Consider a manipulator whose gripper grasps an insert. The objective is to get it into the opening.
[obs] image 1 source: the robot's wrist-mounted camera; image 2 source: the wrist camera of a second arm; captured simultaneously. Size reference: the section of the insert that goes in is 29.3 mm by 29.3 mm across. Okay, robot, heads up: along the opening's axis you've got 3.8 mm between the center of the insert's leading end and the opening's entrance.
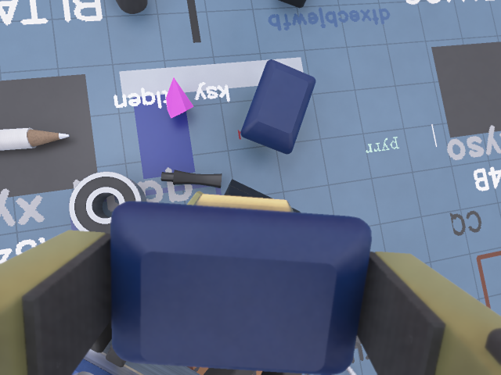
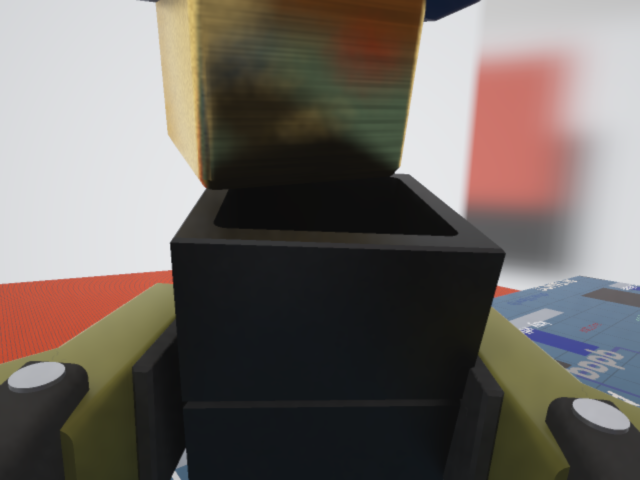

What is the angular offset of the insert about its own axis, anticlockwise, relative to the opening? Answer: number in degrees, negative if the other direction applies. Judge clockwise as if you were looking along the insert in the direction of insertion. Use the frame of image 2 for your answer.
22
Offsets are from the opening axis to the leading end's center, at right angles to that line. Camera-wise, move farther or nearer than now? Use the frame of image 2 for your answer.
Nearer
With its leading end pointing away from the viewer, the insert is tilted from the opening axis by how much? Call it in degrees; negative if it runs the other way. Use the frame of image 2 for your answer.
3
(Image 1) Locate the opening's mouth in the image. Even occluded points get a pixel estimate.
(252, 263)
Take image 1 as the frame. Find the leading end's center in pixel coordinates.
(241, 238)
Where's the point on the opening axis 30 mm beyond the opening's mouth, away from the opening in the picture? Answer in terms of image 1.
(256, 309)
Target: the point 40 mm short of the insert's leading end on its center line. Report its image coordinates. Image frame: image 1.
(236, 305)
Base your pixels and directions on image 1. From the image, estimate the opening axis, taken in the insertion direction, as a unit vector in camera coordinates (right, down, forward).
[-0.03, -0.16, 0.99]
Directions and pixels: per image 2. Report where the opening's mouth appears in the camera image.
(328, 195)
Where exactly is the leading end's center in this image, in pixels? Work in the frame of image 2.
(275, 157)
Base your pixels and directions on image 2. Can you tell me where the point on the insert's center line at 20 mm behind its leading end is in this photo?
(278, 15)
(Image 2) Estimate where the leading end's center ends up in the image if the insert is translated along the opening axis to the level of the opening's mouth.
(274, 180)
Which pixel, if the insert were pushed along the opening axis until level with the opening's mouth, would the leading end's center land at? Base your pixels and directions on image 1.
(241, 234)
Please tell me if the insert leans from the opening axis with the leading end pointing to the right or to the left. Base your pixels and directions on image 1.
Right
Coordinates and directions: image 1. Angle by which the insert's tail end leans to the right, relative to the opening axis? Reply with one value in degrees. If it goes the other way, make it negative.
-2
